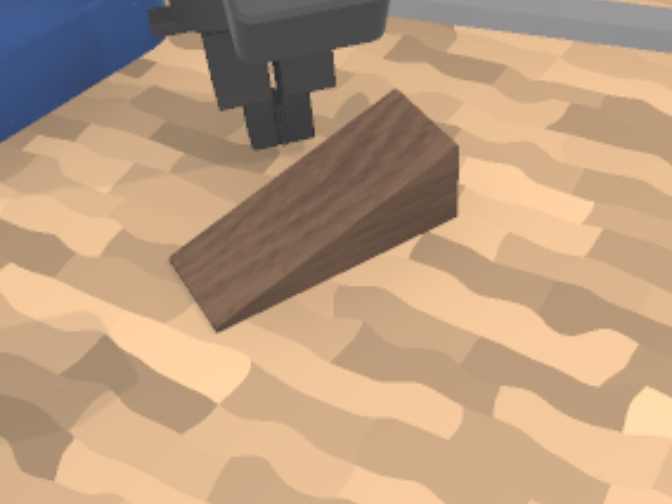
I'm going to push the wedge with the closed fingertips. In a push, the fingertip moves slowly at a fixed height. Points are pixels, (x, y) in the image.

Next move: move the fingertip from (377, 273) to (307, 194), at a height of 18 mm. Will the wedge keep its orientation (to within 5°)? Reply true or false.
false
